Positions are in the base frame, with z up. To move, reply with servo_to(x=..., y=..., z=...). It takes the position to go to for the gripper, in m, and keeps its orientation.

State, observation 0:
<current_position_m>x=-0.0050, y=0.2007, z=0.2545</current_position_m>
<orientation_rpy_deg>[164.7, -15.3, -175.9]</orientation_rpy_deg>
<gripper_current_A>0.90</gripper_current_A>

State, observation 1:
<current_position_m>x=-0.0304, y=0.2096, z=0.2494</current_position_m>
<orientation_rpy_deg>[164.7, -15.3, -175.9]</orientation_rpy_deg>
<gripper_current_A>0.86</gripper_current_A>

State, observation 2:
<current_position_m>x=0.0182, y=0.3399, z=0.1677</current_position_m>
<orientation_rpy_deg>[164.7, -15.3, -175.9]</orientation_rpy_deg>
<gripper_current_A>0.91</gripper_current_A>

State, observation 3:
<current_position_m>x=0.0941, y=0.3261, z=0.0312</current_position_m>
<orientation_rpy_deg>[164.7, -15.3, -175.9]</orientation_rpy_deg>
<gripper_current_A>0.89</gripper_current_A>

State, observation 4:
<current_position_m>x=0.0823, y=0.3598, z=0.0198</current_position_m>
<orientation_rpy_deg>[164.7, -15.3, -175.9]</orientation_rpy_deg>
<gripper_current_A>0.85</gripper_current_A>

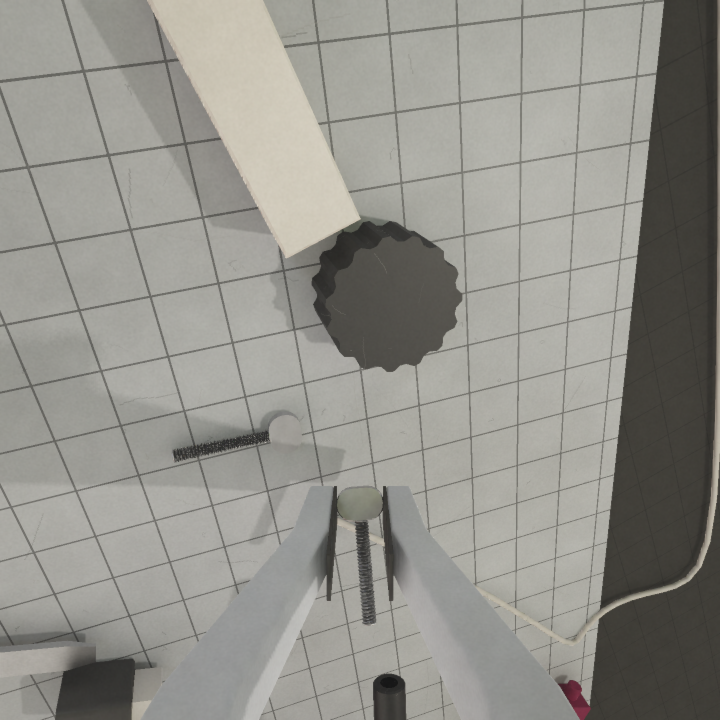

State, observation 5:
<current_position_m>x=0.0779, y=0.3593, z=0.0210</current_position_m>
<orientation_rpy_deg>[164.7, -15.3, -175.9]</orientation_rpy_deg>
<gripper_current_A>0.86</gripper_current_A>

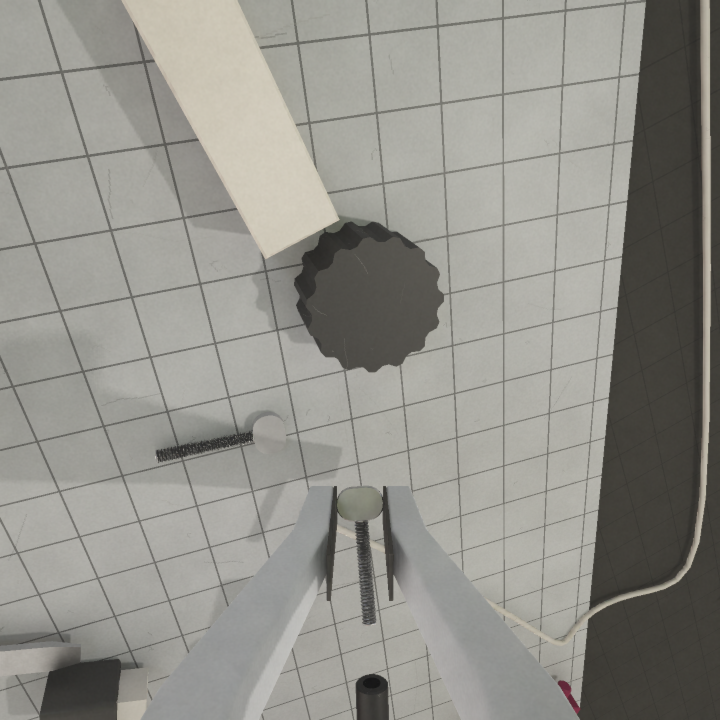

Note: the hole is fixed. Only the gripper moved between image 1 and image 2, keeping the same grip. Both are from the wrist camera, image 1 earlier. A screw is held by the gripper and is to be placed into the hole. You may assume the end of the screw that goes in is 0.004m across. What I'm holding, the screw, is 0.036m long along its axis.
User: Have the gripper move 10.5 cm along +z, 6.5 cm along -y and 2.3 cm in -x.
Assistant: servo_to(x=0.0549, y=0.2943, z=0.1260)

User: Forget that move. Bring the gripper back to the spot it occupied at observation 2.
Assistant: servo_to(x=0.0182, y=0.3399, z=0.1677)
